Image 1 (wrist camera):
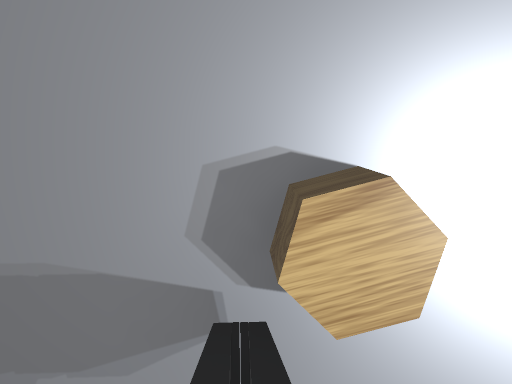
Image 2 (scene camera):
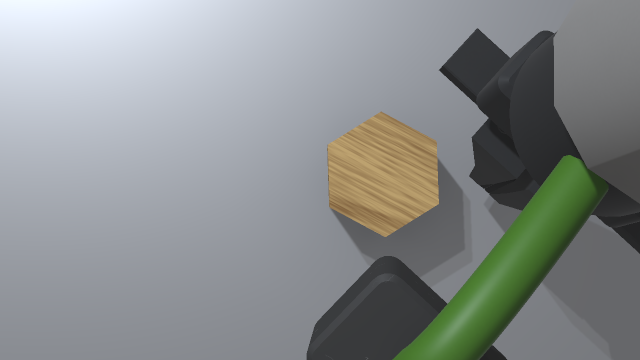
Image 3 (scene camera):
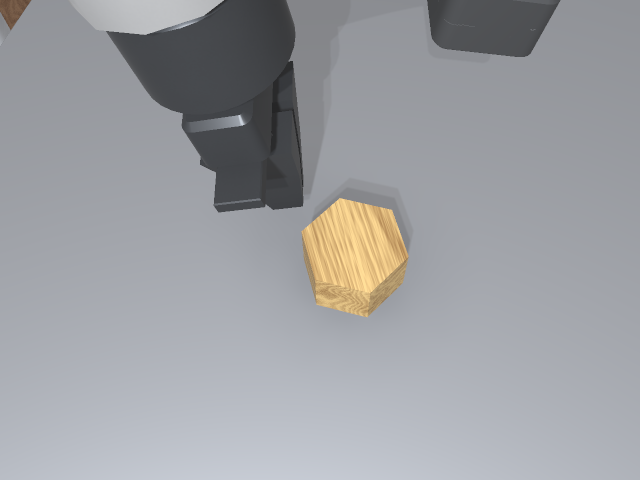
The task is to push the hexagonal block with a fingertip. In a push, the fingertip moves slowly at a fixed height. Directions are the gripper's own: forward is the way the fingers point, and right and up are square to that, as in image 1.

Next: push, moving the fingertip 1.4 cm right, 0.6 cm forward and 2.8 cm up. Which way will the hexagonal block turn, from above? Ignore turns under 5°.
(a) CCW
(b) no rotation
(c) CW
c

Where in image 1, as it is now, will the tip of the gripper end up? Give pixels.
[287, 250]

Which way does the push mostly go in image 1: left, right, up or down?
up

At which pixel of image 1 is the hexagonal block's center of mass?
[348, 245]

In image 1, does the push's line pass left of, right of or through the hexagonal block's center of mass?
Left of it

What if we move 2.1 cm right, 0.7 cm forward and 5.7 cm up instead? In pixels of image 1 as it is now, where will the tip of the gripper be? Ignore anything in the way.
[312, 154]

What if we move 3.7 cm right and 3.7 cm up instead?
[368, 231]

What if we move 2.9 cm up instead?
[239, 257]
